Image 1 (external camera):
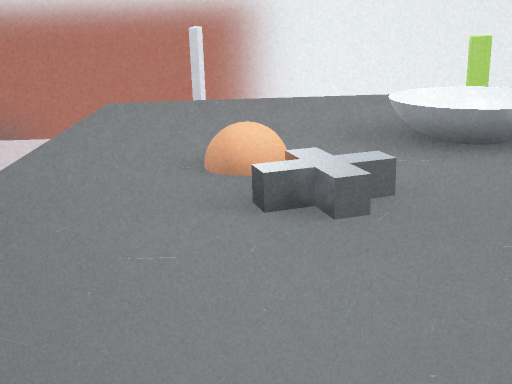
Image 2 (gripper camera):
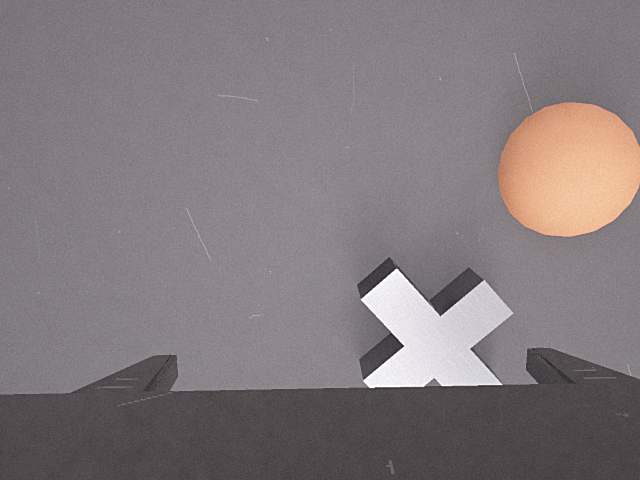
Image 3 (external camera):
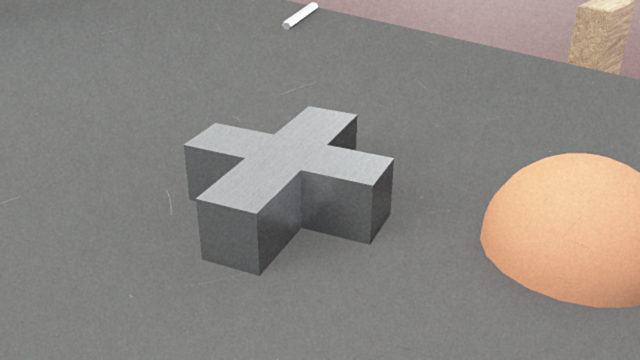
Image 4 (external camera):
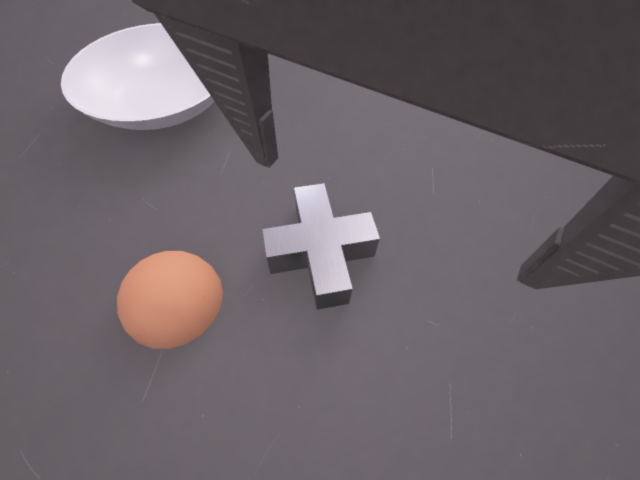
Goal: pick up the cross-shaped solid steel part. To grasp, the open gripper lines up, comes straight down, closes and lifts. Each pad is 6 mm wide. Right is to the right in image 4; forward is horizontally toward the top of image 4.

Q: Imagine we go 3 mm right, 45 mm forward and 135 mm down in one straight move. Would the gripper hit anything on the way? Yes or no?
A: Yes
